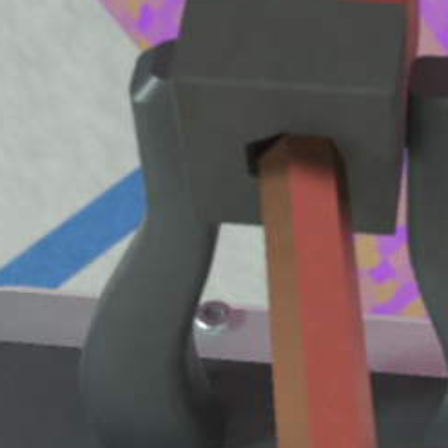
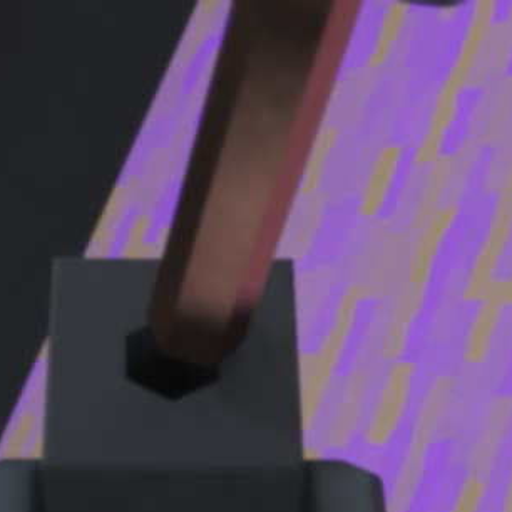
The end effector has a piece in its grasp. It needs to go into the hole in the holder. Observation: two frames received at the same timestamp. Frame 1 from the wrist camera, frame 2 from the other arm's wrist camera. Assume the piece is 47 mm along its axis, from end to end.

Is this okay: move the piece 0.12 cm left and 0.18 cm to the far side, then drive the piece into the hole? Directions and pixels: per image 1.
No. Swing the piece's rear end 10 degrees left and 5 degrees to the far side, pivoting on its leading end. Roll it 19 degrees clockwise, as seen from its rear end. Then make that move, and guide it straight in.
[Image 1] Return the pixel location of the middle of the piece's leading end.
(302, 158)
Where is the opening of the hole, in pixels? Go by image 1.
(286, 162)
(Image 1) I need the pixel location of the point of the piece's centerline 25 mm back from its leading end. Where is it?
(323, 398)
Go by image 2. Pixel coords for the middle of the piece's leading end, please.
(193, 333)
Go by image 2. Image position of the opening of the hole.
(173, 356)
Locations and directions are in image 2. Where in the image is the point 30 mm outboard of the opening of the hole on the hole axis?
(174, 43)
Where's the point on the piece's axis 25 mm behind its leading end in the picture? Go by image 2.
(276, 67)
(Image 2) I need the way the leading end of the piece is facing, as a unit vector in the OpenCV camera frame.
[-0.19, 0.62, 0.76]
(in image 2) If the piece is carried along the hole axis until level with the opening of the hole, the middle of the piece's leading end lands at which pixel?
(193, 339)
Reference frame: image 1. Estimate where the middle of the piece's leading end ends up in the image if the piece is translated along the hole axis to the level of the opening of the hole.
(303, 151)
